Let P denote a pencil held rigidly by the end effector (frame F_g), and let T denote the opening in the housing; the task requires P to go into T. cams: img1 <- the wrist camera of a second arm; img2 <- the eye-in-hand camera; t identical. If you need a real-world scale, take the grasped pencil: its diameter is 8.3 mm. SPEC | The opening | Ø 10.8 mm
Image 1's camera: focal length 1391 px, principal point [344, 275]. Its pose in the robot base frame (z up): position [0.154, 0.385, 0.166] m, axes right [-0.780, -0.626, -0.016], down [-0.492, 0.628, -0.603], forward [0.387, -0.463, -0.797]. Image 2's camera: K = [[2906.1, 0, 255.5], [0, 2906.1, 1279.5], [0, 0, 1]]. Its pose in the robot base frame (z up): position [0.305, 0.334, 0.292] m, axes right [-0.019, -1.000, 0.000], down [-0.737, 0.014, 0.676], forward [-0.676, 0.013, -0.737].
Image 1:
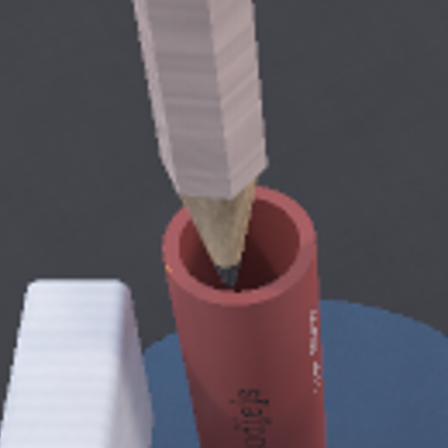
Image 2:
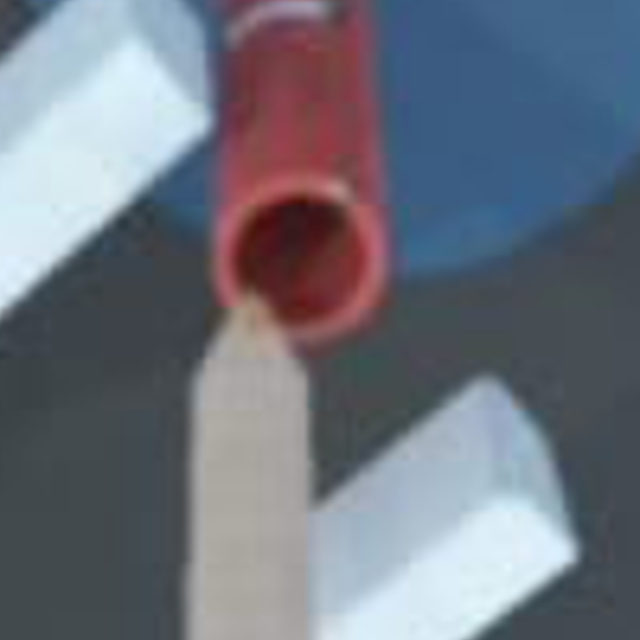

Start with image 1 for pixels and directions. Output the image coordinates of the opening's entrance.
[239, 243]
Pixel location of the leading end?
[230, 283]
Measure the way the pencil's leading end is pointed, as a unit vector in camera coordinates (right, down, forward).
[0.02, 0.61, 0.79]
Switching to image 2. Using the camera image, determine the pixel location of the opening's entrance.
[299, 260]
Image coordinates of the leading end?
[250, 291]
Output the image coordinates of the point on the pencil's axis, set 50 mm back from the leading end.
[251, 610]
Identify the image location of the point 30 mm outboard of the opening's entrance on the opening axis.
[303, 437]
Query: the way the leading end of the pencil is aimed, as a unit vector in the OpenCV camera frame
[0.00, -0.67, 0.74]
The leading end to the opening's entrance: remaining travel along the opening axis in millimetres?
0 mm
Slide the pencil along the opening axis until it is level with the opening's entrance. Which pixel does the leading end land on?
[250, 290]
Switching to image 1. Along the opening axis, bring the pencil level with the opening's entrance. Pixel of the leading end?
[230, 284]
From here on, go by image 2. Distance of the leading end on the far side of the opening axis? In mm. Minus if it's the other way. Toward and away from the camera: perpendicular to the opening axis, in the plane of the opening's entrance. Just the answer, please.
2
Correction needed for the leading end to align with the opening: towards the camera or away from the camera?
towards
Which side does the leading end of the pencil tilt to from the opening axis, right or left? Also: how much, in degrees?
0 degrees
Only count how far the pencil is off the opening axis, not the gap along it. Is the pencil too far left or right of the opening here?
left
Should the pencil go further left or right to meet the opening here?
right
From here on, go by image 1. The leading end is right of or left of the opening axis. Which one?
left
